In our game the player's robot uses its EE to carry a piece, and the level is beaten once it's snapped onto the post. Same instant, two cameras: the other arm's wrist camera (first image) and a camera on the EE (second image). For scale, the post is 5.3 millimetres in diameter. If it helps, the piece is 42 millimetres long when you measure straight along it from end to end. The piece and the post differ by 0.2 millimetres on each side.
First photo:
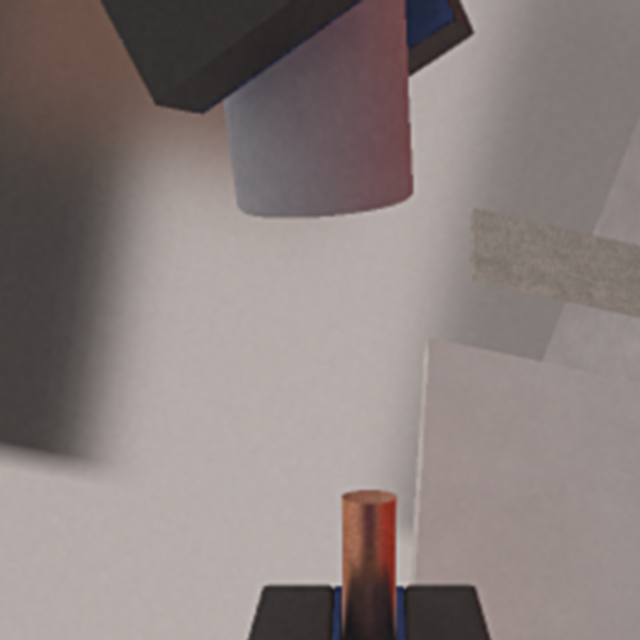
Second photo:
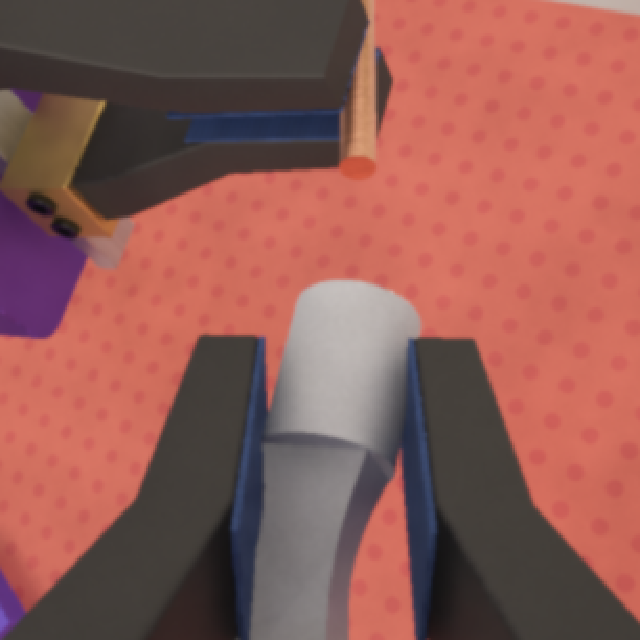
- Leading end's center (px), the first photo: (325, 202)
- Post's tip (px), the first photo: (369, 496)
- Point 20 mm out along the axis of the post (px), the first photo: (369, 278)
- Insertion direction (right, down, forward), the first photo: [0.00, 0.94, 0.33]
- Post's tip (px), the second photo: (357, 167)
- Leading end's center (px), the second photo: (358, 314)
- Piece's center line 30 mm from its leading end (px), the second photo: (307, 551)
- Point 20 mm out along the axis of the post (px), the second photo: (358, 287)
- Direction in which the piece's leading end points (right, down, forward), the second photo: [0.21, -0.85, 0.49]
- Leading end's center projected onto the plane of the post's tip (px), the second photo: (358, 148)
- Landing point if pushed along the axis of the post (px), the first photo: (329, 493)

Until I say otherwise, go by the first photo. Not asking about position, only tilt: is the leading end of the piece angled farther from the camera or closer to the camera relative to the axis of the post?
Farther

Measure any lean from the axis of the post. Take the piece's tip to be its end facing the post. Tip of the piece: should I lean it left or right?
Left.

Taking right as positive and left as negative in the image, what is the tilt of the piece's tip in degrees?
4.3°

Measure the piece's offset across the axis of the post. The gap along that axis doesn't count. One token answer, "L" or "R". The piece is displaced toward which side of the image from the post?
L

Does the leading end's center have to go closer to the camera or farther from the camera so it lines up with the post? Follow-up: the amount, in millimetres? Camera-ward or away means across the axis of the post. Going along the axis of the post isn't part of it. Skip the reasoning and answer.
Closer, 1.4 mm

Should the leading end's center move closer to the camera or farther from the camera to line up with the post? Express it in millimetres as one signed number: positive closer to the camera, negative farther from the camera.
1.4
